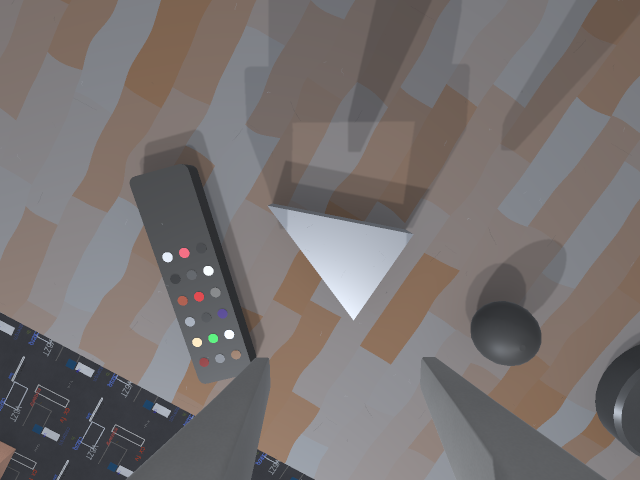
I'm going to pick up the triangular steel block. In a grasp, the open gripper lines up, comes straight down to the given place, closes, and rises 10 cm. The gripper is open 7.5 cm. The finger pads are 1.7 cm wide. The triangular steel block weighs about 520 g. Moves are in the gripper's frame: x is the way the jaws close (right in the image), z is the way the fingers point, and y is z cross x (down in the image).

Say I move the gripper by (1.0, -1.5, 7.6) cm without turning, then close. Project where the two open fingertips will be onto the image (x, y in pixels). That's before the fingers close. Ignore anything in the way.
(299, 292) and (404, 292)

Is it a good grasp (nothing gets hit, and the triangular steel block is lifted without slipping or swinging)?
No.

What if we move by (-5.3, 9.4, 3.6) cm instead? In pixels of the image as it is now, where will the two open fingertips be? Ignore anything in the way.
(203, 472) and (317, 472)

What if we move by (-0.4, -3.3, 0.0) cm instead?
(260, 309) and (415, 309)

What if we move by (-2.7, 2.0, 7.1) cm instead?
(248, 342) and (352, 342)

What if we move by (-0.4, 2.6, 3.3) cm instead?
(272, 381) and (396, 381)

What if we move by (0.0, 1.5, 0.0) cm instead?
(270, 399) and (418, 399)

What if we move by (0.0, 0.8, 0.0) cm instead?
(270, 387) and (419, 387)

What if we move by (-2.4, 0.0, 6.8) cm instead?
(250, 318) and (358, 317)

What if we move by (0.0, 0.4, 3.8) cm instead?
(279, 344) and (402, 343)
